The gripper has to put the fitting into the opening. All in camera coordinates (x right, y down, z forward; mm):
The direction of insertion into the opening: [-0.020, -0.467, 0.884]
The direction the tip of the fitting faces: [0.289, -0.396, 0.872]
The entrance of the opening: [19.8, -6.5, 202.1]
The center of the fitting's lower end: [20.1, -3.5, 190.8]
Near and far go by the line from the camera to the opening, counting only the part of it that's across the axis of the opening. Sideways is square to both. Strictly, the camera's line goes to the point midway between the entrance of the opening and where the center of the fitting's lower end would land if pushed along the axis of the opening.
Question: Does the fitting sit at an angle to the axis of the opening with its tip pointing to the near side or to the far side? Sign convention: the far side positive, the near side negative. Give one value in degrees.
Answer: 8

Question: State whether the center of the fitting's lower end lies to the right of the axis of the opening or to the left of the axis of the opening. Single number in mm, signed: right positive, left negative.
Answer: 0.7

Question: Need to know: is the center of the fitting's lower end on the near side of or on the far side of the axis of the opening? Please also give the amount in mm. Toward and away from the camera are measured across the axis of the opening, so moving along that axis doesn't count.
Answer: near side, 2.5 mm

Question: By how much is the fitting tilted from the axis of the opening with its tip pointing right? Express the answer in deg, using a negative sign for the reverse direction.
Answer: 16
